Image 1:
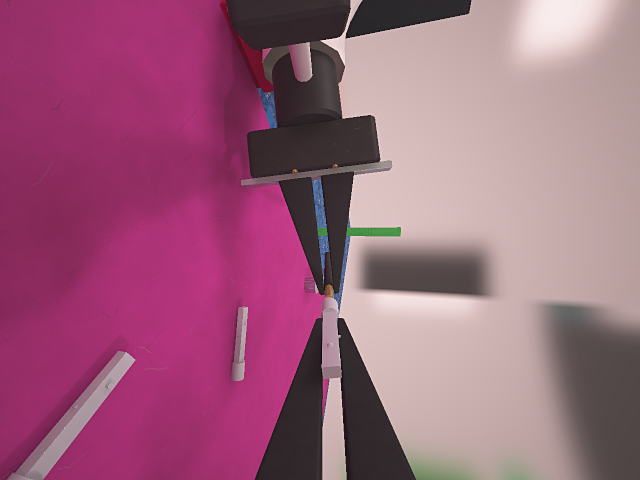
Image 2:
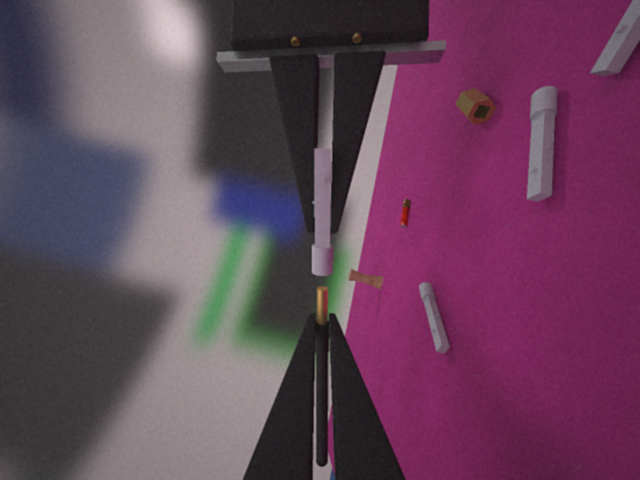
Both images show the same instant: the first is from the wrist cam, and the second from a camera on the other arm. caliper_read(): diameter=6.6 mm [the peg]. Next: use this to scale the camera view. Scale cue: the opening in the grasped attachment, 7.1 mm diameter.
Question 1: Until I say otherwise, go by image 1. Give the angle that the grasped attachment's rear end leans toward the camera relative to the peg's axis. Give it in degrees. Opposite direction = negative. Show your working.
If it were straight, the grasped attachment would be seen about 26° from end-on
It's seen about 26° from end-on
Its rear end leans 26 - 26 = 0°
Answer: 0
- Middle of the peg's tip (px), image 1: (329, 299)
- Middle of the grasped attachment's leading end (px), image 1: (329, 305)
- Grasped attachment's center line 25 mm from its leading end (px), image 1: (330, 322)
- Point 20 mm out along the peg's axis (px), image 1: (329, 311)
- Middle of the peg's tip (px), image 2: (322, 288)
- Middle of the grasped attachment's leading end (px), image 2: (322, 272)
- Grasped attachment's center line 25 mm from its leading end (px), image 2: (322, 231)
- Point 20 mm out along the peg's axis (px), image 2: (322, 256)
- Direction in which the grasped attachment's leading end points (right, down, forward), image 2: [0.00, 0.98, 0.22]
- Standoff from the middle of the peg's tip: 10.0 mm
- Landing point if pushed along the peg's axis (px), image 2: (322, 288)
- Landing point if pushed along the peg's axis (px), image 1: (329, 299)
